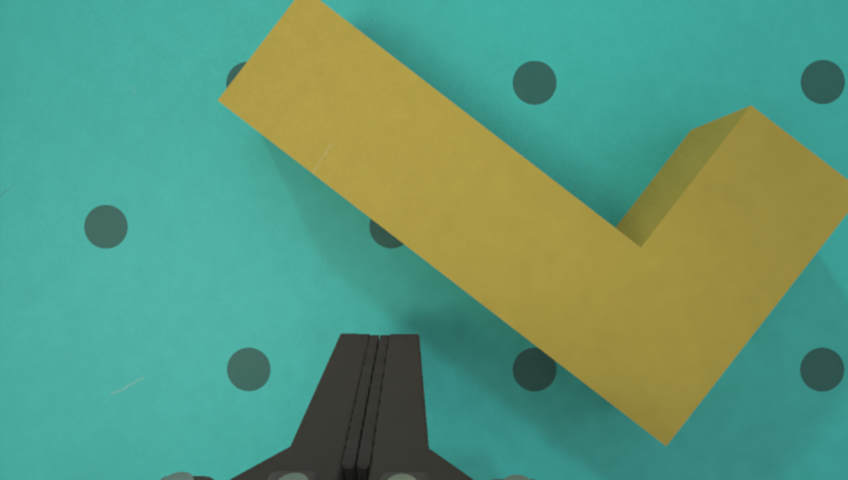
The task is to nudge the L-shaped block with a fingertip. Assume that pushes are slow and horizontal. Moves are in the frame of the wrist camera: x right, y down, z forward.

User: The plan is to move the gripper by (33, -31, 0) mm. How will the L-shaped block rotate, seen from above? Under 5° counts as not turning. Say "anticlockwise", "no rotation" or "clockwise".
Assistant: no rotation

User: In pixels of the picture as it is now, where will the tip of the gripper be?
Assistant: (526, 235)
